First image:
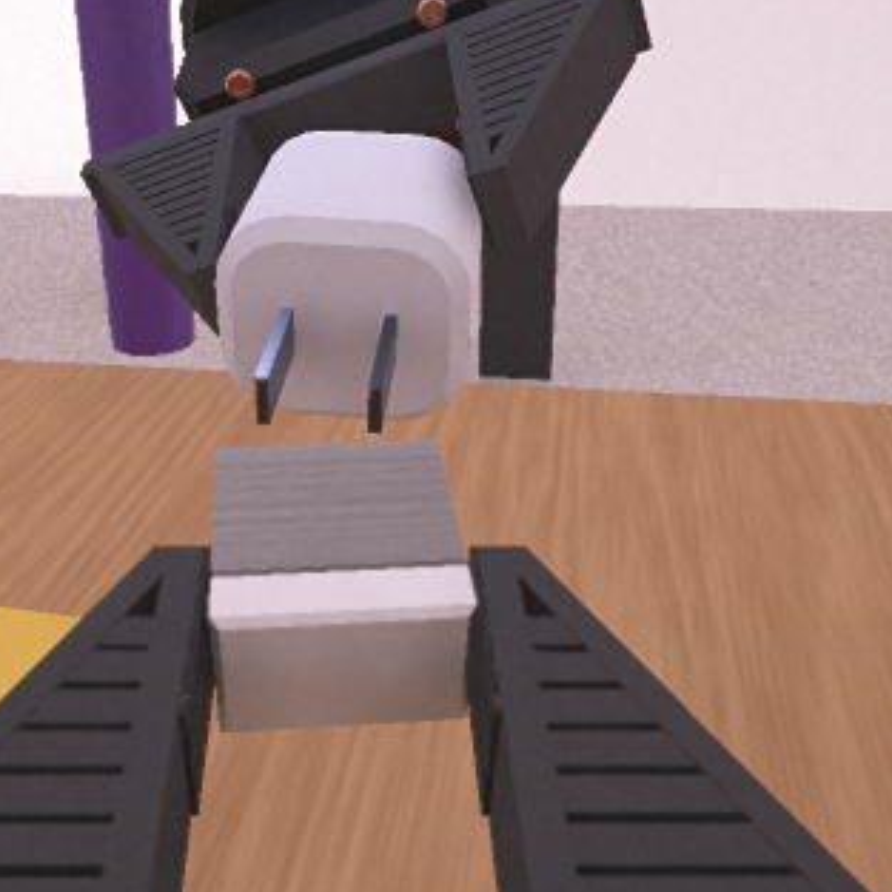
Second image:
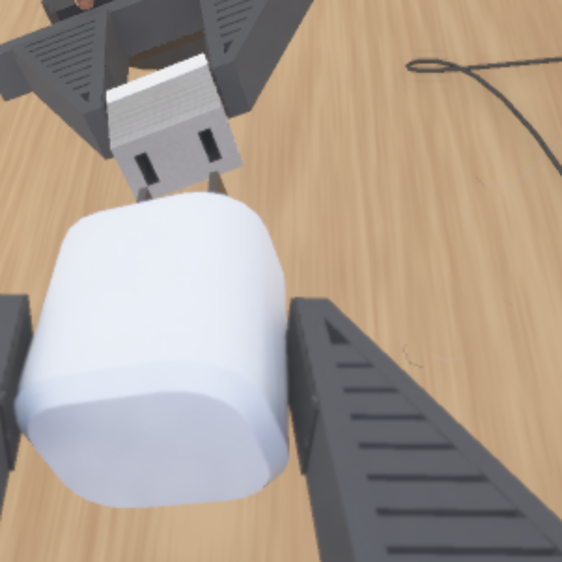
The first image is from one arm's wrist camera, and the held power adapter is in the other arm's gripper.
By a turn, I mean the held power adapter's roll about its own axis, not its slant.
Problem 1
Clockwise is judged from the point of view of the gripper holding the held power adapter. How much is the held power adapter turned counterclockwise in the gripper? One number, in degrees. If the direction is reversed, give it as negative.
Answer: 21
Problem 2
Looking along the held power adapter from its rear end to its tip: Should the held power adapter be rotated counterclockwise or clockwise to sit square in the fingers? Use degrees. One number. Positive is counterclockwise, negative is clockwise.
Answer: -21
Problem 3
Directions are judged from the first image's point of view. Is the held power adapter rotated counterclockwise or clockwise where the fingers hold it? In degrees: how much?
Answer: Clockwise, 21°
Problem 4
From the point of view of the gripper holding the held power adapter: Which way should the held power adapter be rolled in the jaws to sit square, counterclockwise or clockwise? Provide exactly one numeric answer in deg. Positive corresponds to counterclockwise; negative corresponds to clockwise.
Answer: -21
